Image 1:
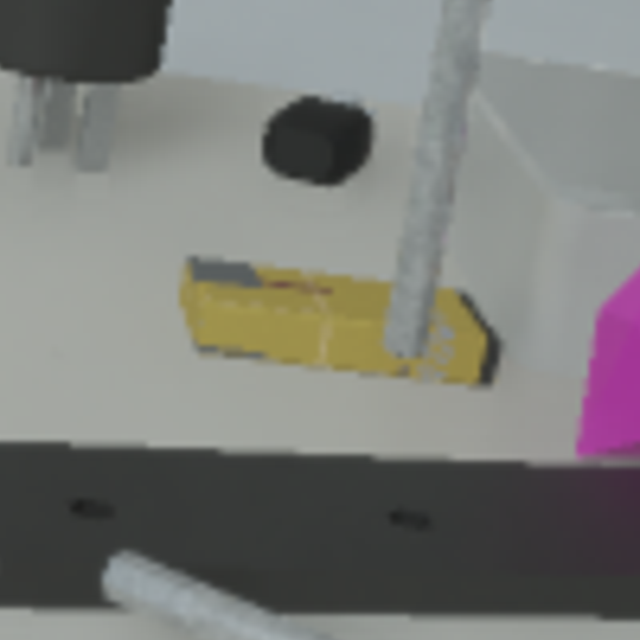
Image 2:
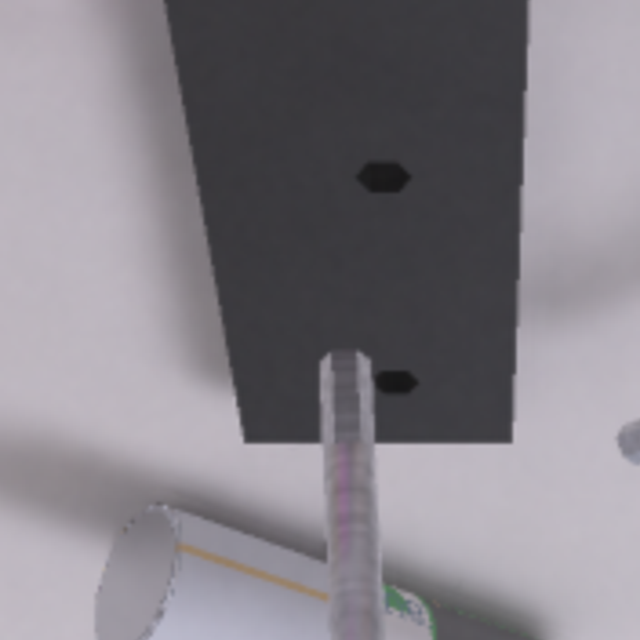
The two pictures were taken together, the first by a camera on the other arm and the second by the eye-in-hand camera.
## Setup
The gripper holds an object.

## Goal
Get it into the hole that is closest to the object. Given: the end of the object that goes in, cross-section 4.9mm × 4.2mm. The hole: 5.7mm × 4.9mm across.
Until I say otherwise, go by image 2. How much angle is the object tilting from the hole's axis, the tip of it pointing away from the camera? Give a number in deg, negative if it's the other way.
-3
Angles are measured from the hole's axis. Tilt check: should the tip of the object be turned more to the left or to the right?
right
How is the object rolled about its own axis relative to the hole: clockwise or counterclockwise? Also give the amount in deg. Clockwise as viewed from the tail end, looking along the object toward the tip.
Unclear from this view: somewhere between 4° clockwise and 24° counterclockwise. I'd look again from closer, or from another side.
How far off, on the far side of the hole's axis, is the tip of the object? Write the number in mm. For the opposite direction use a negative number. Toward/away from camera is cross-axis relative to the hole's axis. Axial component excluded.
4
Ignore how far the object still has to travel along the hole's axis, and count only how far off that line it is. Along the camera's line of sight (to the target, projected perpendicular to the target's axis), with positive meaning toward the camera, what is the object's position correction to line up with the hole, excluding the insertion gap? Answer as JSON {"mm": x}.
{"mm": 4}
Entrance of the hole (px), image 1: [410, 519]
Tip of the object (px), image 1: [403, 351]
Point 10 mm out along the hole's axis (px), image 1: [428, 438]
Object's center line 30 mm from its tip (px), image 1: [450, 95]
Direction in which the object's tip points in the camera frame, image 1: [-0.13, 0.91, 0.40]
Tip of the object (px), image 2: [345, 359]
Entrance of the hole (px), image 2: [383, 177]
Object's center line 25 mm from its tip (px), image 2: [356, 602]
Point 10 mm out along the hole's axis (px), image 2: [381, 260]
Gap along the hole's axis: 19 mm
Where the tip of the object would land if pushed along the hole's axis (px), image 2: [350, 199]
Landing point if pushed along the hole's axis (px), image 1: [370, 506]
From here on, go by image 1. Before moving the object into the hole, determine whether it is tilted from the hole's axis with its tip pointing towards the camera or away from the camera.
Away
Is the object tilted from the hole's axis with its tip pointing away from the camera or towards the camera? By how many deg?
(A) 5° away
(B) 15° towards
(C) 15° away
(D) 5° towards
A
